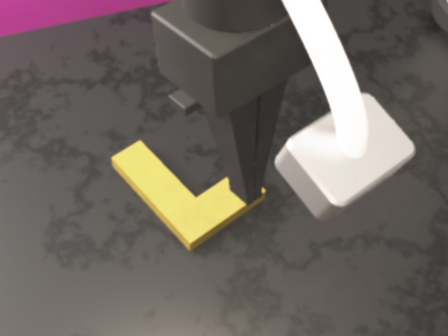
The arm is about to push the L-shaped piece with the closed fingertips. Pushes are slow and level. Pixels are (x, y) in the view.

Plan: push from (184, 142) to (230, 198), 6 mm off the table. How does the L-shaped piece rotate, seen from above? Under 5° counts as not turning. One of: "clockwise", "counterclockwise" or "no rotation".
clockwise

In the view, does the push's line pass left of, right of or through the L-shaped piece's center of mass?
Right of it

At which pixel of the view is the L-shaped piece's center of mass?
(184, 194)

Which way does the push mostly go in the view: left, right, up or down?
down
